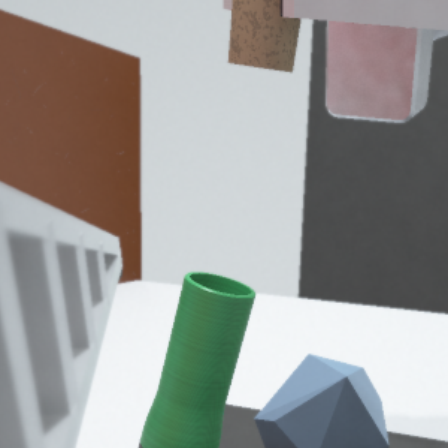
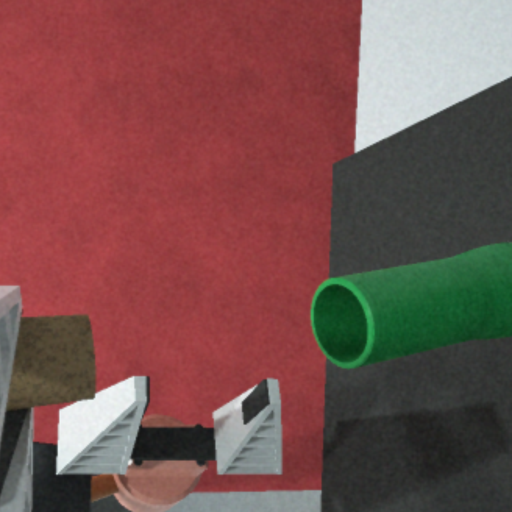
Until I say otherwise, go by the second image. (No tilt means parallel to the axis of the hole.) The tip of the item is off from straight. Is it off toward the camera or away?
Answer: toward
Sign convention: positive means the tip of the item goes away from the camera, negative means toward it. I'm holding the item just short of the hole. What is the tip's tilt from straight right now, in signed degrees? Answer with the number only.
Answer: -6.9
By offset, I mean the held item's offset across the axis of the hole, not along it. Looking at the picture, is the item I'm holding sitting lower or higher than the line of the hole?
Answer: higher
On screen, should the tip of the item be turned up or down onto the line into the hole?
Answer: up
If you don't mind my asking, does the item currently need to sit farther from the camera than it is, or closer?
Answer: closer
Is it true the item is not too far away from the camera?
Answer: No
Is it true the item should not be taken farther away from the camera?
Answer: Yes
